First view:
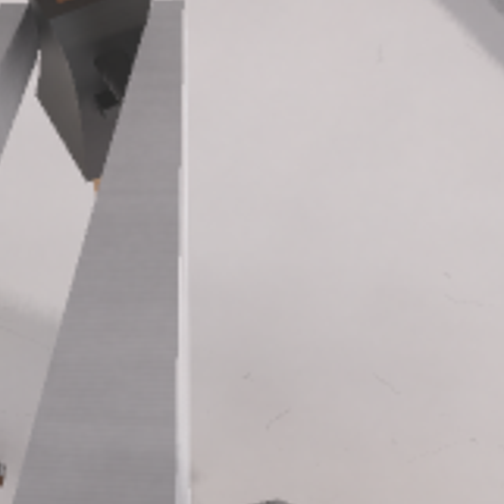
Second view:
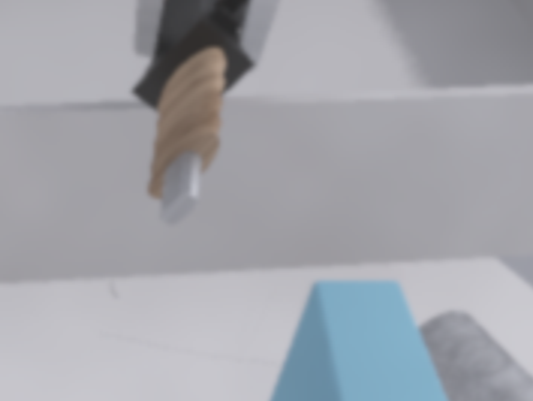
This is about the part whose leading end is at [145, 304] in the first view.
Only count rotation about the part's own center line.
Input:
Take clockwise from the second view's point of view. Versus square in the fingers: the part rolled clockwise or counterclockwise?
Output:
clockwise

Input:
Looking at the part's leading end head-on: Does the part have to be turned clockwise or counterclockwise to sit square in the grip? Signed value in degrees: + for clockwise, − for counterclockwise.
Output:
-32
